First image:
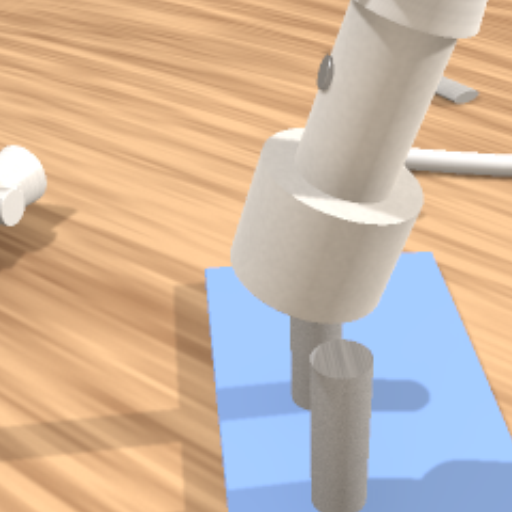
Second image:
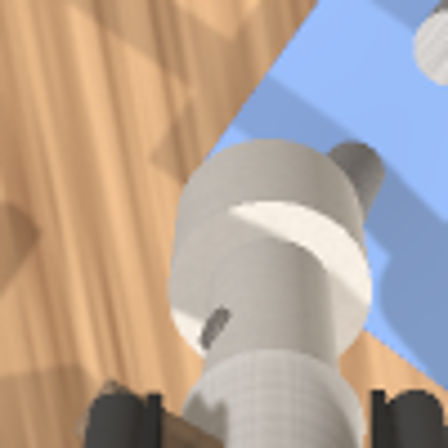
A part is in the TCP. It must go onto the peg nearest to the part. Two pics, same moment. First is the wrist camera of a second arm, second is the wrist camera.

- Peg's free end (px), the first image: (341, 358)
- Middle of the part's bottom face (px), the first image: (306, 272)
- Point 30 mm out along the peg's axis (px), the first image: (346, 159)
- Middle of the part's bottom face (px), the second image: (268, 222)
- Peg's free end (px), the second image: (325, 216)
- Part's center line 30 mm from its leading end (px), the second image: (271, 378)
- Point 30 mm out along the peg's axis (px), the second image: (283, 285)
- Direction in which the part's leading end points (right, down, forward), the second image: [0.01, -0.39, 0.92]
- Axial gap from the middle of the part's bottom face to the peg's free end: 14.7 mm
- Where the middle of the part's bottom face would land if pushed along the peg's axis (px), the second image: (290, 194)
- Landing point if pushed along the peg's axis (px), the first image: (306, 363)

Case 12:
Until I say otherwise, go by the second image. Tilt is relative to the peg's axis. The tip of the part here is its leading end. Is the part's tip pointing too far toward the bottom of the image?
No

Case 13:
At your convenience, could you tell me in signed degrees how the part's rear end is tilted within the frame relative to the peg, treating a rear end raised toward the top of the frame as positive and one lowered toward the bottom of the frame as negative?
-14°

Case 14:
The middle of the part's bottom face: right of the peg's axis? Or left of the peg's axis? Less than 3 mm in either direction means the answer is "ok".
Left

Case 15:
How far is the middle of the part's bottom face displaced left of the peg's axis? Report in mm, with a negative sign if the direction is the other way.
4.1

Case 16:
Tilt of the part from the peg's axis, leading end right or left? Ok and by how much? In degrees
Left, 10°

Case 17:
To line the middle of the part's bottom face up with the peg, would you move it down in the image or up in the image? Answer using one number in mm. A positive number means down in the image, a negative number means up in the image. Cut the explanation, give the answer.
2.5

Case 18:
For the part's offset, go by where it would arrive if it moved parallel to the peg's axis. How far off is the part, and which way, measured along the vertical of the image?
2.5 mm toward the top
